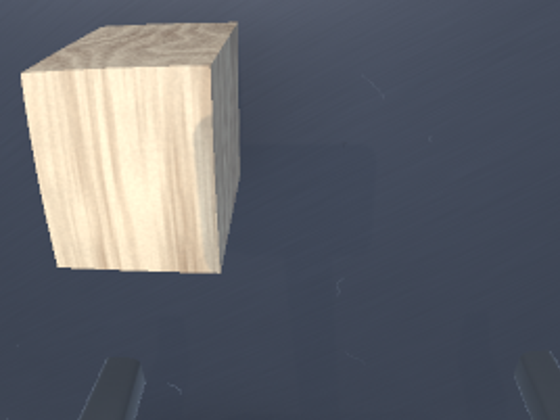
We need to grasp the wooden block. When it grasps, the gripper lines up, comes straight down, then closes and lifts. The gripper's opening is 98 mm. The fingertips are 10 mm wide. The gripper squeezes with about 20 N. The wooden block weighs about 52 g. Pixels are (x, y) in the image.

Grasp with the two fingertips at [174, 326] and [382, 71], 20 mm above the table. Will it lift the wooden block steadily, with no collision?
No.
